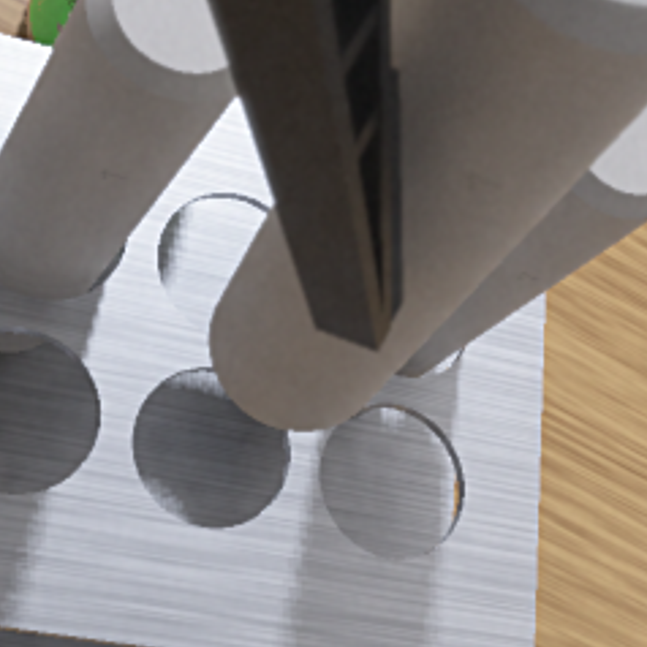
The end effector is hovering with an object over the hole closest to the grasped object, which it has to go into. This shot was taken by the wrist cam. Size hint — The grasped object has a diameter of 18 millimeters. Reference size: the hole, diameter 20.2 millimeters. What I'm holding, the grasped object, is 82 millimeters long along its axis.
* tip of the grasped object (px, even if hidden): (293, 350)
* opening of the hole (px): (212, 446)
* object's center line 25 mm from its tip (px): (359, 261)
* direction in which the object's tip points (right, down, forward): [-0.30, 0.37, 0.88]
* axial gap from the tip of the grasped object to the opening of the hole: 0.0399 m
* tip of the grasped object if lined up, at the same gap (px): (336, 347)
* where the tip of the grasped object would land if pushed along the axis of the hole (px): (175, 449)
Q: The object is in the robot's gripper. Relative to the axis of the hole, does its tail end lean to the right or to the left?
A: left
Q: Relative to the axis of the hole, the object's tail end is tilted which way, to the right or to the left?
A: left
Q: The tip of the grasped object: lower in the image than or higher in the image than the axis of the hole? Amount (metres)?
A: 0.0010 m lower
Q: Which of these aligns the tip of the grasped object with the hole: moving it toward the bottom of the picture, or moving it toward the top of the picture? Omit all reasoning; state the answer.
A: up
